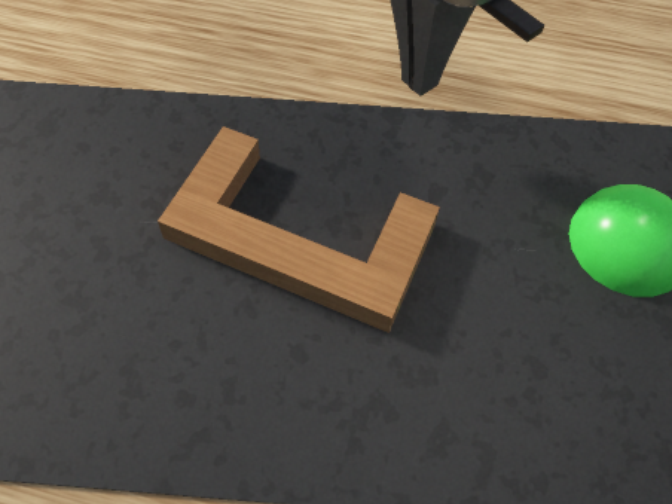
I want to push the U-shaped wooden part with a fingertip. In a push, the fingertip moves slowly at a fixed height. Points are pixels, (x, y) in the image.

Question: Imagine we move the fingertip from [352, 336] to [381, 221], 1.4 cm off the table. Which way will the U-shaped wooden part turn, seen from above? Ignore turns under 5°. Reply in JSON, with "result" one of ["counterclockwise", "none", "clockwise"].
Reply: {"result": "counterclockwise"}
